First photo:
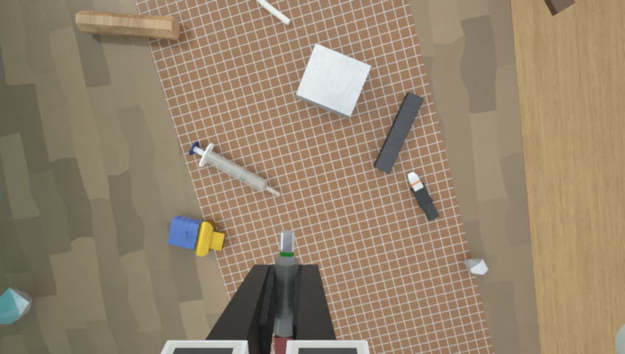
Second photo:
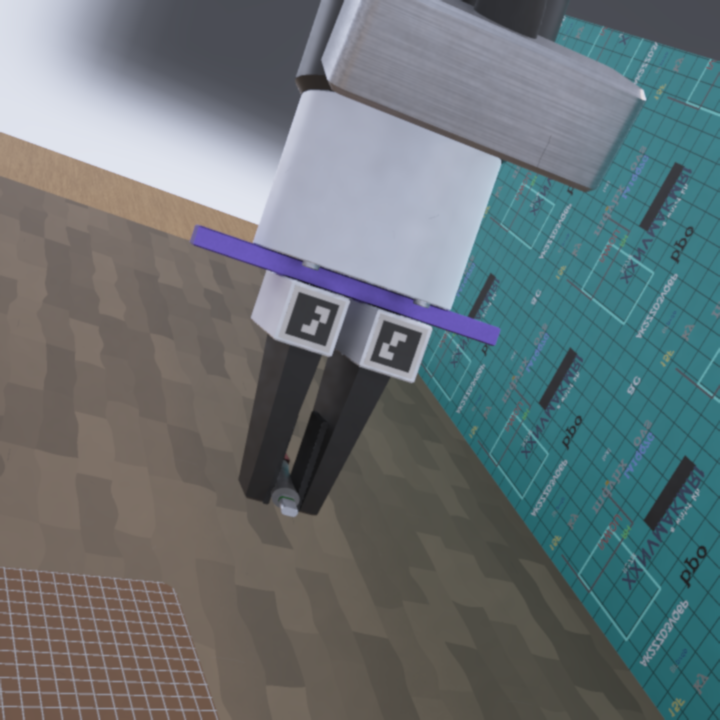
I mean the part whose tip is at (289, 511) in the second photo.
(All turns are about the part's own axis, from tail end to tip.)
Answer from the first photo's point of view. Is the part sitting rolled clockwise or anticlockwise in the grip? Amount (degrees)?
anticlockwise, 2 degrees

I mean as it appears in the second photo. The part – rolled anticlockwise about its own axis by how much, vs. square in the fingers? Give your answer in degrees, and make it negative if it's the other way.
2

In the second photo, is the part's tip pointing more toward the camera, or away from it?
toward
